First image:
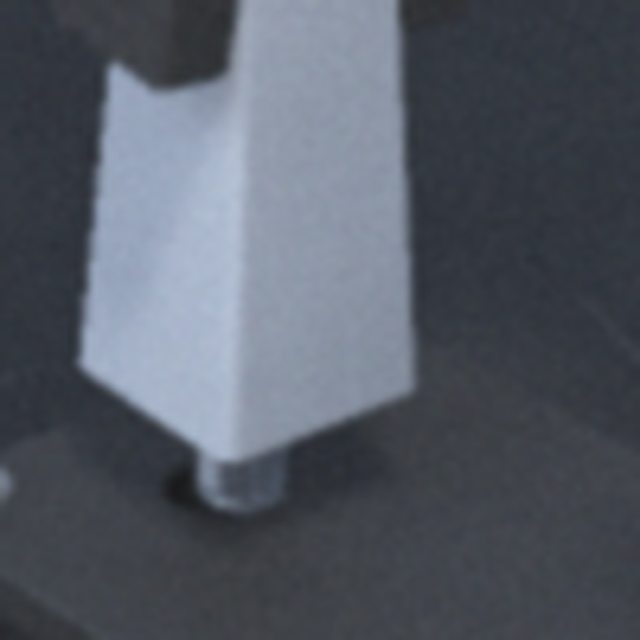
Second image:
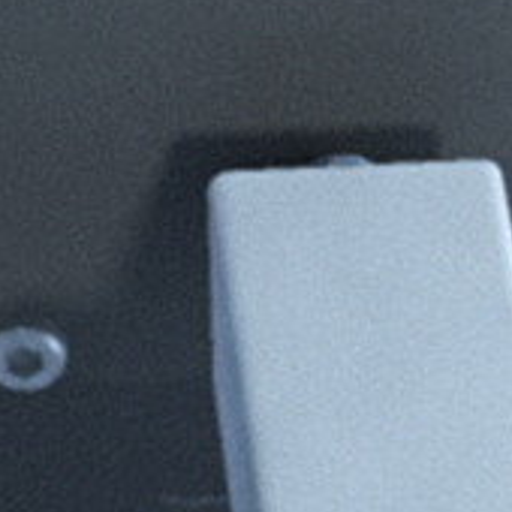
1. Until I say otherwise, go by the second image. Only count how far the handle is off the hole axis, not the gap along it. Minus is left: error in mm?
-1.0 mm
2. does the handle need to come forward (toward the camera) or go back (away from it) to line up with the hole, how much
back, 2.4 mm
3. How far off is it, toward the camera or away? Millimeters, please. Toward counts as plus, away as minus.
+2.4 mm
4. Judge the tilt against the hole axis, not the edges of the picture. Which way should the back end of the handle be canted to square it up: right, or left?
It should be canted left.
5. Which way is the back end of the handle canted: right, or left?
It's canted right.
